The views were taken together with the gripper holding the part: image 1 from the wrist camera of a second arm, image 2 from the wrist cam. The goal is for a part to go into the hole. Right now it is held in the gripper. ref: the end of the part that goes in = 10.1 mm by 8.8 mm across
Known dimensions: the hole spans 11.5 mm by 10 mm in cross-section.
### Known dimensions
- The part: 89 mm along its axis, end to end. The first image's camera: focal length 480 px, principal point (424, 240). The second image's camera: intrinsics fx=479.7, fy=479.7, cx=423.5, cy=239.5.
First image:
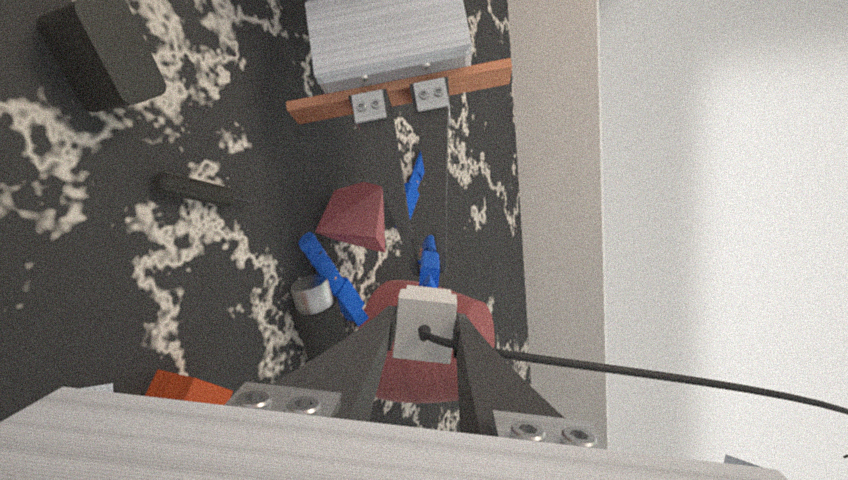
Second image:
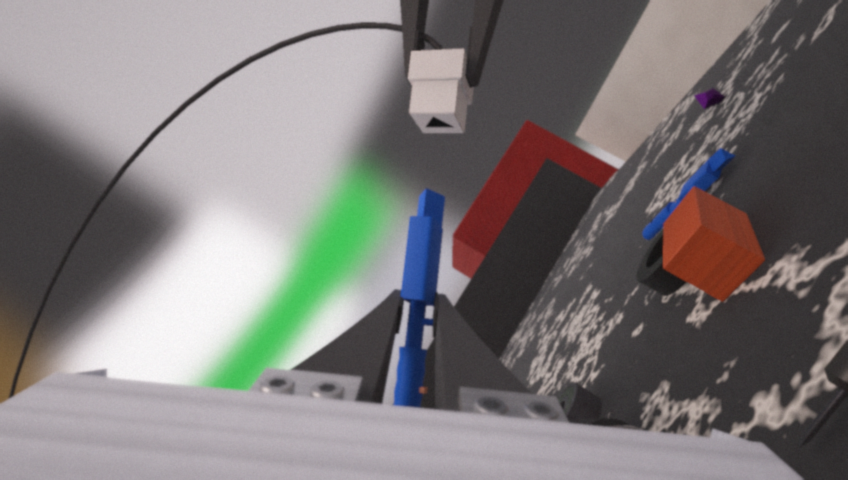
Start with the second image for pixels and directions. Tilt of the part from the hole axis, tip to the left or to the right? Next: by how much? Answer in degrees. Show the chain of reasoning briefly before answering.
Tip at (430, 193)
50 mm back along its center line: (415, 329)
If it were straight, that would be at (415, 329)
The difference has a component of 0.0 px to the right
At about 2.85 px/mm, that's 0.0 / 2.85 = 0.0 mm
Its tail end leans asin(0.0 / 50) = 0° that way
Final answer: 0°
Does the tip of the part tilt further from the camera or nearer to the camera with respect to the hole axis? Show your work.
If it were straight, the part would be seen about 76° from end-on
It's seen about 71° from end-on
Its tail end leans 76 - 71 = 5° nearer to the camera, so its tip points further from the camera
Final answer: Further
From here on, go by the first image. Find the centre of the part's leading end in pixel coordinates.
(428, 293)
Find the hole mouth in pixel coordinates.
(426, 310)
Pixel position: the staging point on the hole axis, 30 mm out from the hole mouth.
(428, 291)
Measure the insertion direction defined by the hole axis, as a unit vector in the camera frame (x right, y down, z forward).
[-0.04, 0.14, -0.99]
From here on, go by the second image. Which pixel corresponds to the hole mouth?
(437, 123)
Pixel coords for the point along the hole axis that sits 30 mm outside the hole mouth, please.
(429, 200)
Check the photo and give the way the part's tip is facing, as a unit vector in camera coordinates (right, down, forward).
[0.11, -0.97, 0.24]
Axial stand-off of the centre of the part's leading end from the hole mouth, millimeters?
27.1 mm
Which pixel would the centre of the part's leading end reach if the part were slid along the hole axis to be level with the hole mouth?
(437, 123)
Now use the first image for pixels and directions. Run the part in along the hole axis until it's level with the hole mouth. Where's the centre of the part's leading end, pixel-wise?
(426, 310)
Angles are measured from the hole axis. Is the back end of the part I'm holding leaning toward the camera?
Yes.
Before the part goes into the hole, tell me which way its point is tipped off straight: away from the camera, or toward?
Away
